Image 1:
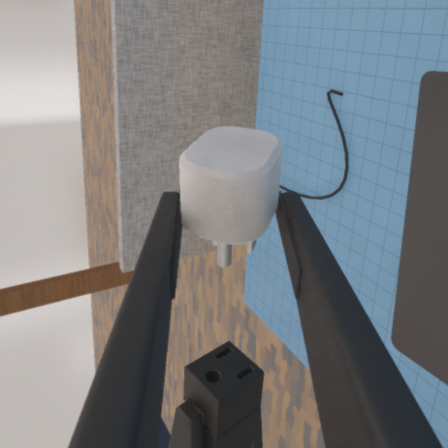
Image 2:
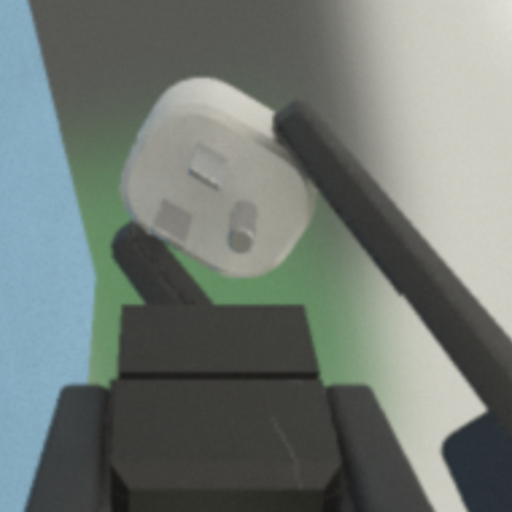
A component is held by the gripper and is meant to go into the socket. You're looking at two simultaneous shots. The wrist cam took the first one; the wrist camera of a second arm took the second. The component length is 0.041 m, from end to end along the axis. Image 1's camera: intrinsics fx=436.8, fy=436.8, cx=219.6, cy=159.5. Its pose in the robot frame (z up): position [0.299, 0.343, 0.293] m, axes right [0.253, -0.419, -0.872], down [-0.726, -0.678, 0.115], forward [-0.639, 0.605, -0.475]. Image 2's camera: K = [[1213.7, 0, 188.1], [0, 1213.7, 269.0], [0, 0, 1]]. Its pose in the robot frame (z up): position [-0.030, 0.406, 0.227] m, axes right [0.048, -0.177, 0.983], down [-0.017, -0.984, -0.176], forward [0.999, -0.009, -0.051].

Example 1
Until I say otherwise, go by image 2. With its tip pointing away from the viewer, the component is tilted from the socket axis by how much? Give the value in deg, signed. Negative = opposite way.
-4.2
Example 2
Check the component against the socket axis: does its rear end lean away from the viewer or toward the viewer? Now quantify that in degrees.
4.2° away
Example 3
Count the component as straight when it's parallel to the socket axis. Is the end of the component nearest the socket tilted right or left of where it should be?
left
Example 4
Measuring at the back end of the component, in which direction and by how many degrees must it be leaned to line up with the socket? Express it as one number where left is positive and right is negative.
+5.4°
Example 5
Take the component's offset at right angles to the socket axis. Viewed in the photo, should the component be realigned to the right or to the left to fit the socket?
Left
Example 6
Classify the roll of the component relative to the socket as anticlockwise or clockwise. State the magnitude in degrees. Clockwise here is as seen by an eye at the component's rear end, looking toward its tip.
29.7° anticlockwise
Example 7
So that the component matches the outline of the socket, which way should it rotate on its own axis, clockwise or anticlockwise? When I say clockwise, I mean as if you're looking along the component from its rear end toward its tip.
clockwise
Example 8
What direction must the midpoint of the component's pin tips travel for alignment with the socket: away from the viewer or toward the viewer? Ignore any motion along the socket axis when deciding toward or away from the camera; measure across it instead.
toward
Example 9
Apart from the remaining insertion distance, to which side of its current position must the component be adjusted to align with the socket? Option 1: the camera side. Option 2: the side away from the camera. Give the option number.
1
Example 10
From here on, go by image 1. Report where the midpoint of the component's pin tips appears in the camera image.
[229, 253]
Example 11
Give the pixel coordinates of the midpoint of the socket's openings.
[224, 368]
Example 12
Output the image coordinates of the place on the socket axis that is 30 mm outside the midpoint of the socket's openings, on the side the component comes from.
[228, 305]
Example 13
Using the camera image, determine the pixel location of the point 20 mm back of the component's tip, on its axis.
[231, 204]
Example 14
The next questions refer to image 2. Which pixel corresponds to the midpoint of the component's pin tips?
[211, 224]
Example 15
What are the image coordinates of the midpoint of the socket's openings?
[211, 375]
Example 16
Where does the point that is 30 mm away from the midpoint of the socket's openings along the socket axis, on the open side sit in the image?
[204, 277]
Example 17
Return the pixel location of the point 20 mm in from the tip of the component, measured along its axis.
[218, 189]
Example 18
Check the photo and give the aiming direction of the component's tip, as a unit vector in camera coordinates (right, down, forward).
[-0.08, 0.36, -0.93]
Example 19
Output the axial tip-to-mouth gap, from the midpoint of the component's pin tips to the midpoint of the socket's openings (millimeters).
53.3
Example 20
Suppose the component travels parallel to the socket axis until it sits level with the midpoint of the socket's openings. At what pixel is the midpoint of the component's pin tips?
[226, 381]
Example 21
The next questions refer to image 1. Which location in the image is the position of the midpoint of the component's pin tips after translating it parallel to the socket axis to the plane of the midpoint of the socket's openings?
[222, 372]
